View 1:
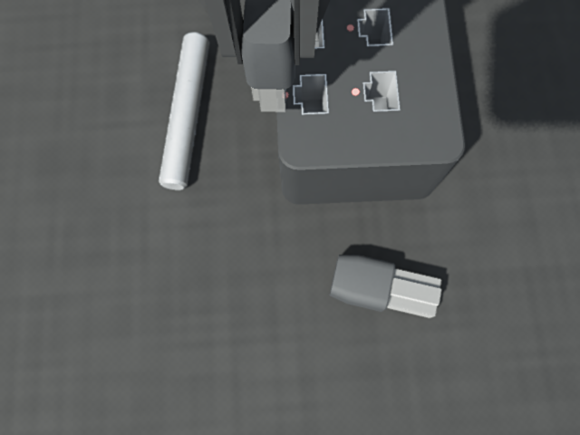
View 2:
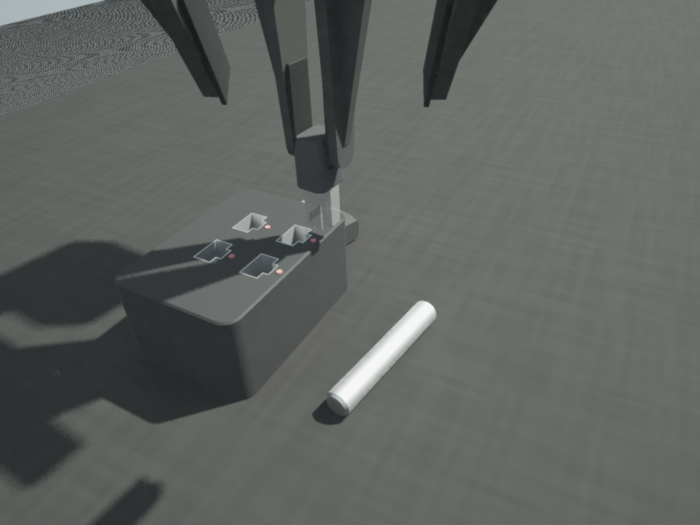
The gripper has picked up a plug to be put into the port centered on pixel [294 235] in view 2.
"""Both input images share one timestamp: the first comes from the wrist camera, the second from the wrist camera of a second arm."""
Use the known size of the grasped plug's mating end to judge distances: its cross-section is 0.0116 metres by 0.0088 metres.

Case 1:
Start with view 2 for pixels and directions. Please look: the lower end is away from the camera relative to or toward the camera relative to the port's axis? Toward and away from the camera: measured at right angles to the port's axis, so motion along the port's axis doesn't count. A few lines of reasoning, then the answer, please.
View 2: lower end at (323, 220), port at (294, 235)
View 1: lower end at (273, 92), port at (314, 94)
Let g be the gap along the axis, d the offset away from view 2's camera, and s the offset to the right in view 2
s ≈ 11.3 mm
In view 2 it looks 4.2 mm out along the axis: 0.84 g + 0.54 d - 0.02 s = 4.2
In view 1 it looks -0.3 mm out along the axis: 0.48 g - 0.66 d - 0.58 s = -0.3
Solving: g = 7.7 mm, d = -3.8 mm
Final answer: toward
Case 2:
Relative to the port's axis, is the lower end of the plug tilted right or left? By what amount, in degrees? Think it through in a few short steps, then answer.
Lower end at (323, 220)
30 mm back along its center line: (318, 141)
If it were straight, that would be at (318, 141)
The difference has a component of 0.0 px right
At about 3.06 px/mm, that's 0.0 / 3.06 = 0.0 mm
Its upper end leans asin(0.0 / 30) = 0° that way
Final answer: 0 deg
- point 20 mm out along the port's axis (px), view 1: (316, 55)
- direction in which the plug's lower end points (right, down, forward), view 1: [0.01, 0.27, 0.96]
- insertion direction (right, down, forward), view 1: [0.01, 0.27, 0.96]
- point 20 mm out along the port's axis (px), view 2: (288, 187)
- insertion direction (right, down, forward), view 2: [0.04, 0.81, 0.59]
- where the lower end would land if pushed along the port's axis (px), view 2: (325, 238)
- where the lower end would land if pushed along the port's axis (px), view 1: (275, 106)
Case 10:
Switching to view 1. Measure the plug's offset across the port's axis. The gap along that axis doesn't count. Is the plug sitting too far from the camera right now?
No
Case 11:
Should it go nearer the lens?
No
